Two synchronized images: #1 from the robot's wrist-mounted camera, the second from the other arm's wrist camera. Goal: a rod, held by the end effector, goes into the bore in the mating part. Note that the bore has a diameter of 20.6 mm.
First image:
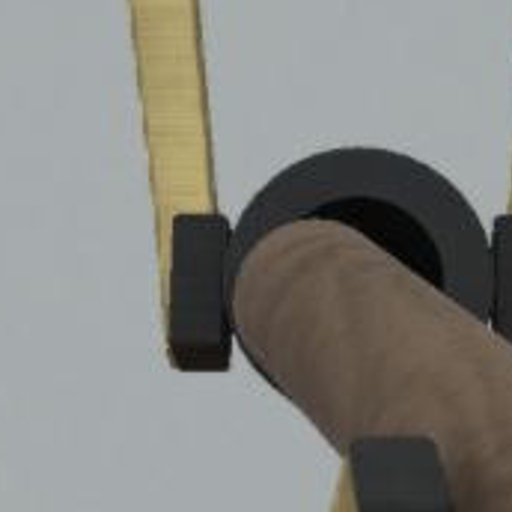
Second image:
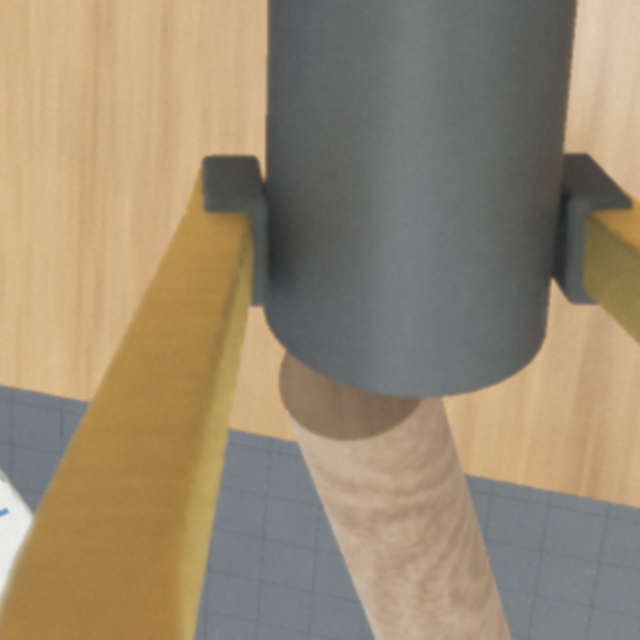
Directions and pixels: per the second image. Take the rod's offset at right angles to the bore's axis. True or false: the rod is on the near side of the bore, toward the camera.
False

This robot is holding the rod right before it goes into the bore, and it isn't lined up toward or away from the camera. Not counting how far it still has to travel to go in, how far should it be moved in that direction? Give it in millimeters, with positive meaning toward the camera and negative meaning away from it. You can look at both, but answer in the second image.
+2.4 mm

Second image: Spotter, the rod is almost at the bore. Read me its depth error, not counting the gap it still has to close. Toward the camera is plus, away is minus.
-2.4 mm

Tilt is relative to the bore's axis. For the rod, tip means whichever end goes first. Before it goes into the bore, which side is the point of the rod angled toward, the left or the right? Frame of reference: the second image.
It's angled toward the left.

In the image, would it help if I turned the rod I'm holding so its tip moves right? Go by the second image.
Yes

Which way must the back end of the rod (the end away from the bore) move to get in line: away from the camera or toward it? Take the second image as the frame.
Toward it

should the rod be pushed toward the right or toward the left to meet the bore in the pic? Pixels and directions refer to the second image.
toward the right

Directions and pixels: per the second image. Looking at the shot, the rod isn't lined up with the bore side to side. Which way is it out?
Left

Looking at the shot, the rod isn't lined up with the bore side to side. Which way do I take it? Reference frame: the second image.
Right
